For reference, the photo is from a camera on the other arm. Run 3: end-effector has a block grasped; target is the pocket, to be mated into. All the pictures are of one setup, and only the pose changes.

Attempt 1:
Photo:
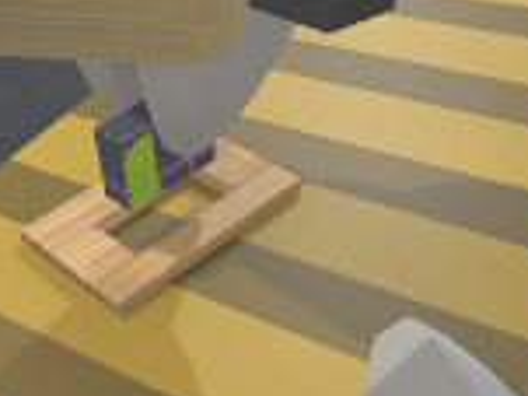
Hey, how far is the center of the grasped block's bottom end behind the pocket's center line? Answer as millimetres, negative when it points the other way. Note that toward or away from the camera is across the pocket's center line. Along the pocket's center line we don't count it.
0.0
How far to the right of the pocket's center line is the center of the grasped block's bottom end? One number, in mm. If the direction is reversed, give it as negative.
0.0
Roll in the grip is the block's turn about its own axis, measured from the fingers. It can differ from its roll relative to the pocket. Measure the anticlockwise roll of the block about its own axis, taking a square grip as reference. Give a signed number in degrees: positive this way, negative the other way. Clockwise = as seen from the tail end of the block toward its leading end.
0
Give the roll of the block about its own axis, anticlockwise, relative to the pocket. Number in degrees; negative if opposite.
0
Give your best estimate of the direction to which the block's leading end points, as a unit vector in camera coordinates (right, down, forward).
[0.12, 0.73, 0.68]

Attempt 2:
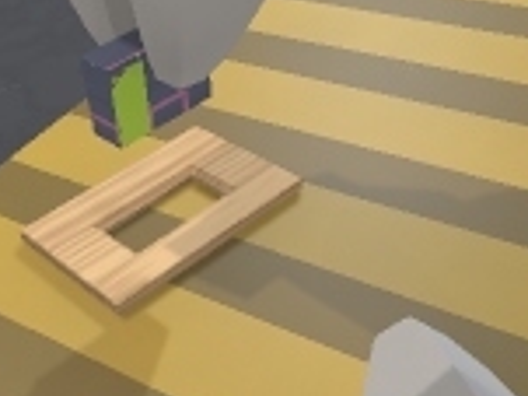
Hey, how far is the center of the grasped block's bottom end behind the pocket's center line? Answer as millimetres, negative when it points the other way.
0.0
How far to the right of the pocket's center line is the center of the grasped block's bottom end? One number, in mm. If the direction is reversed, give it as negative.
0.0
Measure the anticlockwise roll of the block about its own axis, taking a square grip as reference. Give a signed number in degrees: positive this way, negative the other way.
0
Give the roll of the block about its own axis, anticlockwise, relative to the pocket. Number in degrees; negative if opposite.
0
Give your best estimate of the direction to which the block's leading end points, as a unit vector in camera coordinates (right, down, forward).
[0.12, 0.73, 0.68]
